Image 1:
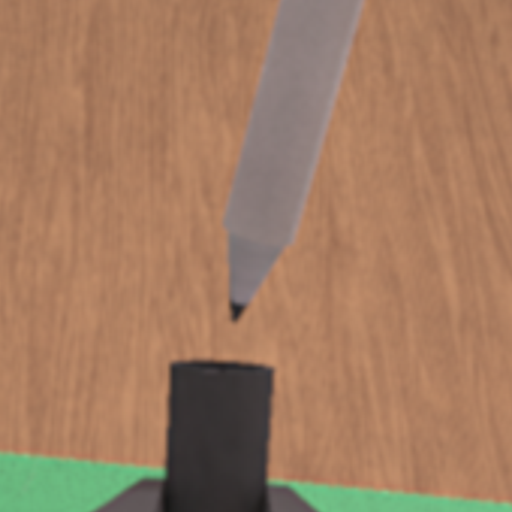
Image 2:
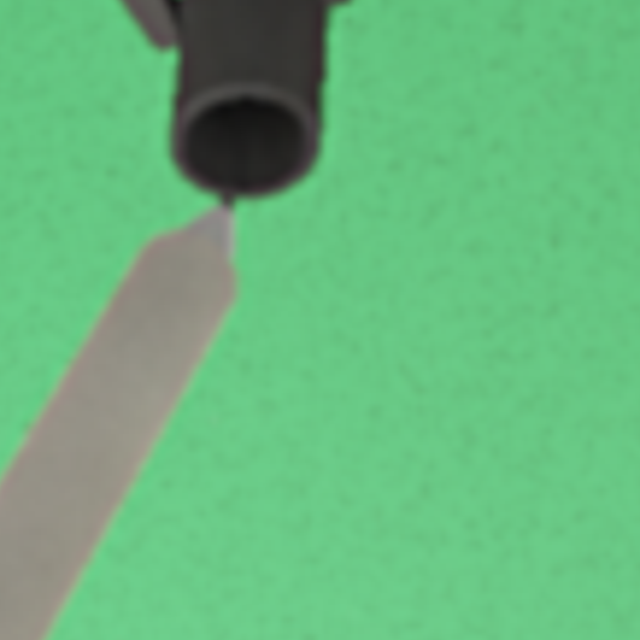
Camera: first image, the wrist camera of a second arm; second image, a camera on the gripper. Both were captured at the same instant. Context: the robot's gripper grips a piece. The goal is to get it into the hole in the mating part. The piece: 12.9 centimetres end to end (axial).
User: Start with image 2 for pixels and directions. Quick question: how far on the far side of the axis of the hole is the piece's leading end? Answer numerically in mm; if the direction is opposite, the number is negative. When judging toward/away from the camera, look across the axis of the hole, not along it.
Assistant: 1
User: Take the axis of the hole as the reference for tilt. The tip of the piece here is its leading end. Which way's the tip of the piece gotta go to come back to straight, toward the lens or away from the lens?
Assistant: Toward
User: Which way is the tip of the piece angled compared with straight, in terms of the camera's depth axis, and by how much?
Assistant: Away from the camera, 10.2°
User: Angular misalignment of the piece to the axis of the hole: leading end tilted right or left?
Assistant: Right
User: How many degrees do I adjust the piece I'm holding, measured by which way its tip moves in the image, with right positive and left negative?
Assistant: -15.8°
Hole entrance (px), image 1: (222, 365)
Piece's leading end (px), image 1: (233, 321)
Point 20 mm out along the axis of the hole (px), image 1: (229, 230)
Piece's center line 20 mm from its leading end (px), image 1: (269, 192)
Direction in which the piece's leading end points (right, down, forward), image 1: [-0.22, 0.86, 0.47]
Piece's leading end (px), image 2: (231, 200)
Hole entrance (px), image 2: (244, 144)
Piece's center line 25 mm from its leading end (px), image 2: (149, 341)
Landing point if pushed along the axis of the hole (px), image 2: (234, 154)
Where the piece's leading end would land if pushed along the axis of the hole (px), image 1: (231, 365)
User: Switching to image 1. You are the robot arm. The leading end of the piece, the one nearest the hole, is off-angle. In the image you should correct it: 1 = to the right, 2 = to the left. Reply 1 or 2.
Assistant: 1
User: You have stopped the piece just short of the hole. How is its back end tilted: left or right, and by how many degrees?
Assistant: Right, 11.5°
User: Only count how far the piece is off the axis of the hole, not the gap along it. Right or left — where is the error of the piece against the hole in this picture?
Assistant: Right
